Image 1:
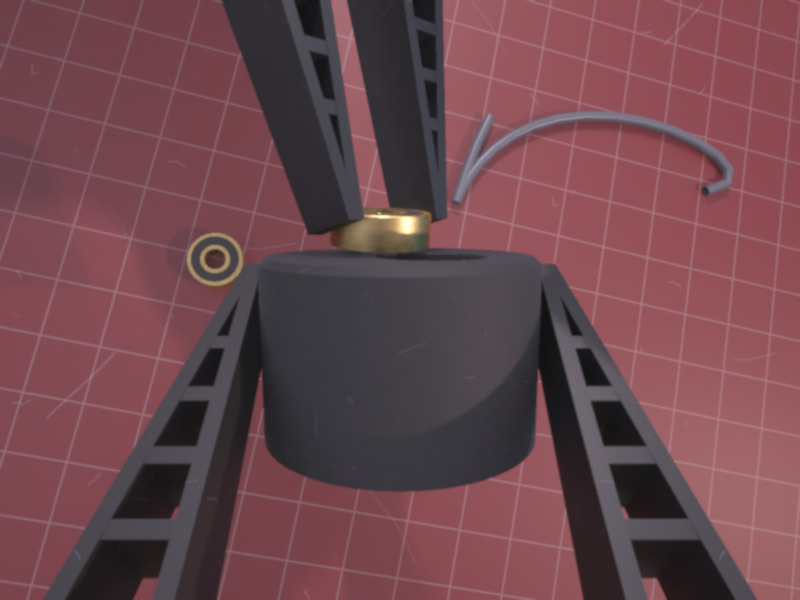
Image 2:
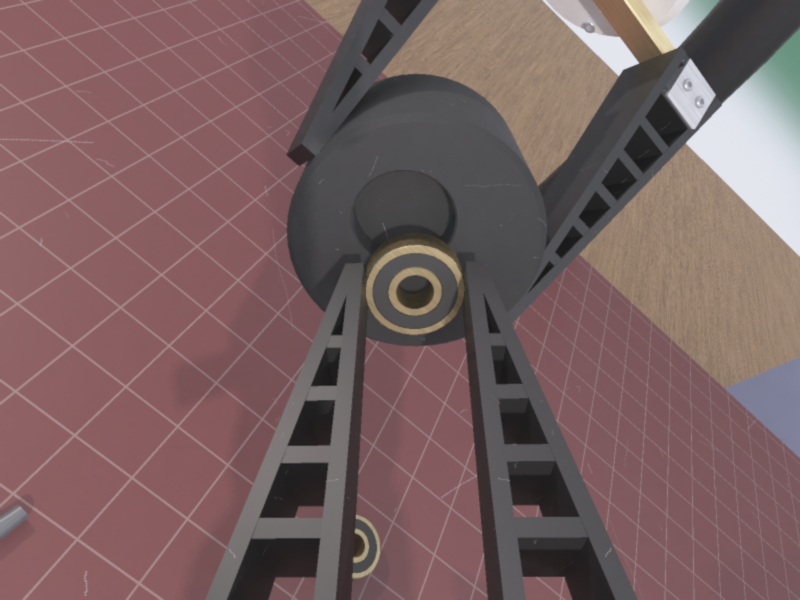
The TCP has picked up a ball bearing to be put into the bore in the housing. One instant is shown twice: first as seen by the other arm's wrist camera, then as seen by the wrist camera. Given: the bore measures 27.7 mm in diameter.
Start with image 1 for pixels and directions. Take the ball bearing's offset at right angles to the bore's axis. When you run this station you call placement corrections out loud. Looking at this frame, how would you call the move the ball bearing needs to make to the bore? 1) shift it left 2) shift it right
2
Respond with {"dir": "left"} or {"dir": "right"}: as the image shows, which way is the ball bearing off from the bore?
{"dir": "left"}
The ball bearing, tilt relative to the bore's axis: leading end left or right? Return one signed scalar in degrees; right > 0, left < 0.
-2
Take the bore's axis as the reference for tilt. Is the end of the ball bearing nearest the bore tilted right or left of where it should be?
left
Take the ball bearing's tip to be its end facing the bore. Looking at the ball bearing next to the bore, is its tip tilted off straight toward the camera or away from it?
Its tip is tilted off away from the camera.
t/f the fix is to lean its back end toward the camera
false
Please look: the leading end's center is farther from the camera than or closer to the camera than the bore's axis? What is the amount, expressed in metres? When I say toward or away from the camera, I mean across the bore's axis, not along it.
farther, 0.0094 m
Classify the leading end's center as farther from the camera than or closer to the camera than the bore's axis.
farther
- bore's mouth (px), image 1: (430, 256)
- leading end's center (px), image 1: (379, 244)
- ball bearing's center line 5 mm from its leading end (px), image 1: (380, 226)
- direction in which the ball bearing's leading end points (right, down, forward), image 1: [-0.04, 0.97, 0.24]
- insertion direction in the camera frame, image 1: [0.00, 0.99, 0.15]
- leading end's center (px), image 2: (413, 277)
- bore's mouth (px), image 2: (403, 221)
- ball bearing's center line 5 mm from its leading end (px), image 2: (414, 285)
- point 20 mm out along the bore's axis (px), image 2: (402, 257)
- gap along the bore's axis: 0.0024 m
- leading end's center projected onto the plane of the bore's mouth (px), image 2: (413, 273)
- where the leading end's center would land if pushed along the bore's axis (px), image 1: (379, 253)
